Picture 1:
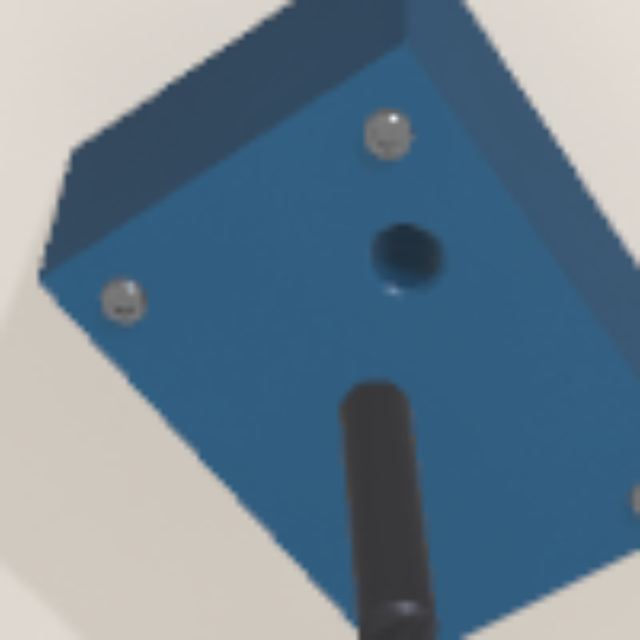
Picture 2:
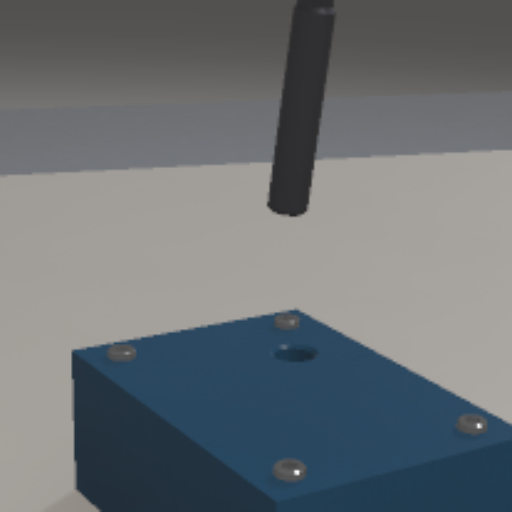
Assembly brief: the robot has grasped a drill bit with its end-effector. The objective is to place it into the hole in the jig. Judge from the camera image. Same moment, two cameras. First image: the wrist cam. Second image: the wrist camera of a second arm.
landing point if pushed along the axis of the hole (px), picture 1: (383, 261)

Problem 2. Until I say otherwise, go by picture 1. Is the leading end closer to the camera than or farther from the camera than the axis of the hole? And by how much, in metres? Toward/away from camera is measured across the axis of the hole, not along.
0.0003 m farther
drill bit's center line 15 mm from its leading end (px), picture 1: (386, 520)
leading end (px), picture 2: (286, 211)
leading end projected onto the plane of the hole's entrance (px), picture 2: (281, 352)
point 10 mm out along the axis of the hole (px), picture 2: (296, 289)
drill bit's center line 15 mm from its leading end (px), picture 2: (301, 106)
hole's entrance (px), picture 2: (293, 352)
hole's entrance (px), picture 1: (404, 260)

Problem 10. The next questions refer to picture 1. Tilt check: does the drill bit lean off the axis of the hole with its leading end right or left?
left
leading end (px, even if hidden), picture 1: (374, 406)
